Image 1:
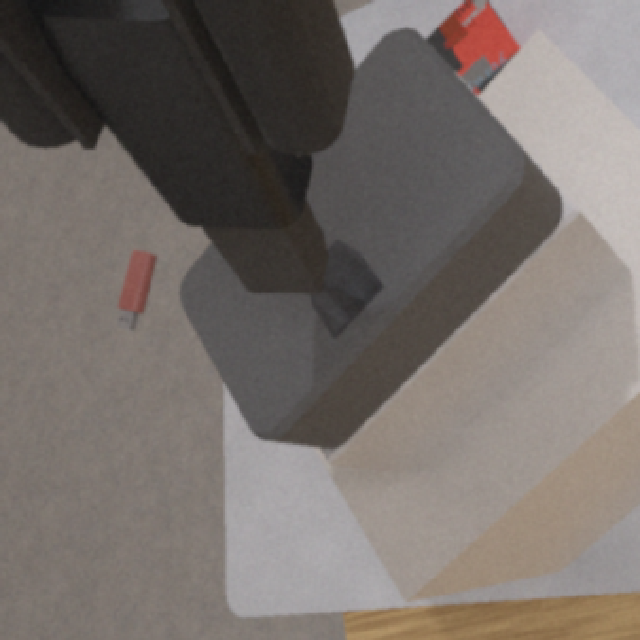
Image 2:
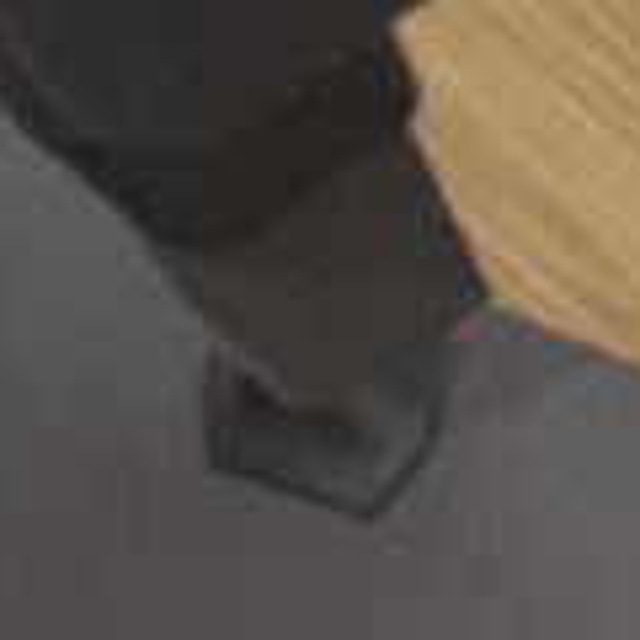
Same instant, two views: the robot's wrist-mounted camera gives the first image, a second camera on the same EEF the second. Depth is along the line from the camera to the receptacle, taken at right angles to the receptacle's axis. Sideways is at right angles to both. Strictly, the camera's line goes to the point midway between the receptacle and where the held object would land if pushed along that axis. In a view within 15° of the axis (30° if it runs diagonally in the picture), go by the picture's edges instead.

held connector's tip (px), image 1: [293, 262]
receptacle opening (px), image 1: [339, 285]
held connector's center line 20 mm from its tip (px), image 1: [241, 177]
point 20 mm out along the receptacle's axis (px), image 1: [254, 245]
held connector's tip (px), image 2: [346, 313]
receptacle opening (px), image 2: [326, 397]
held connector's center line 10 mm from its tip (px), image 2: [280, 203]
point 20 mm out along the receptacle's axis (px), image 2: [365, 236]
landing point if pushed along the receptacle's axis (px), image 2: [325, 400]
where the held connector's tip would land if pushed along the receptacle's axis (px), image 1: [338, 284]
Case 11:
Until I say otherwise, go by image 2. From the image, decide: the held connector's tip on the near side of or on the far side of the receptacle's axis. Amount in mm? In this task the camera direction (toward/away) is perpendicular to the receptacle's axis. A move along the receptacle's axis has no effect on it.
near side, 0.3 mm
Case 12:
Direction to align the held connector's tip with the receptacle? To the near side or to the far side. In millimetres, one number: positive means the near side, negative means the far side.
-0.3
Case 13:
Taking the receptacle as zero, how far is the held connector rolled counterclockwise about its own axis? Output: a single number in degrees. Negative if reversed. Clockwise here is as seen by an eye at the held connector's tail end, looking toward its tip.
-35
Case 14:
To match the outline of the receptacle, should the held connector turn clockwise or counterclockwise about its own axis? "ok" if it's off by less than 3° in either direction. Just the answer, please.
counterclockwise
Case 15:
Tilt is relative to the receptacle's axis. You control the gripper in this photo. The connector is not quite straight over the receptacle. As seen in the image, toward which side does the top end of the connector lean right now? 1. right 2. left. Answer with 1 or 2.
2
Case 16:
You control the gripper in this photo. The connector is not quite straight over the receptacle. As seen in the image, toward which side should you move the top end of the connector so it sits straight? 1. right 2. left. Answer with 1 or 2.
1
